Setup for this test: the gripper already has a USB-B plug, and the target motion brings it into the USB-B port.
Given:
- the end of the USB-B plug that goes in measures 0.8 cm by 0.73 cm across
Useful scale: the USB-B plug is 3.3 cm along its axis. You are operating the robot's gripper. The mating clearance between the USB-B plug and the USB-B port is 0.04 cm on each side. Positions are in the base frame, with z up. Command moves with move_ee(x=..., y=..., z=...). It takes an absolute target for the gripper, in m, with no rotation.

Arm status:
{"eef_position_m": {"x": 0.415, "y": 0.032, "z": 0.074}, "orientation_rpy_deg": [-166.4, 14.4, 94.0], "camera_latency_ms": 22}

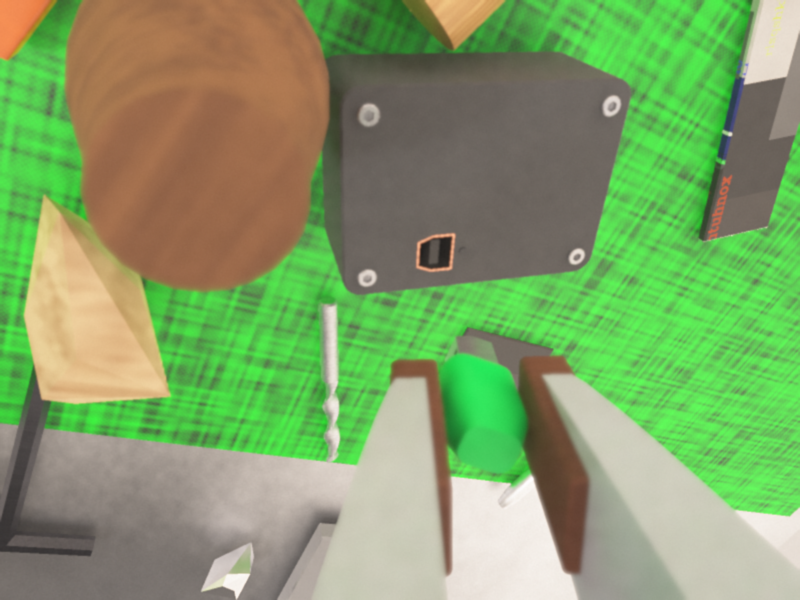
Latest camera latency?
22 ms

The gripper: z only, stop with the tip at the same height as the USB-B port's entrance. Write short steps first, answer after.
Now at {"x": 0.415, "y": 0.032, "z": 0.074}
Move by {"x": 0.000, "y": 0.000, "z": -0.029}
x: 0.415 + 0.000 = 0.415
y: 0.032 + 0.000 = 0.032
z: 0.074 - 0.029 = 0.045
=> move_ee(x=0.415, y=0.032, z=0.045)

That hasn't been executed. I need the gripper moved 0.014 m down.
move_ee(x=0.415, y=0.032, z=0.060)
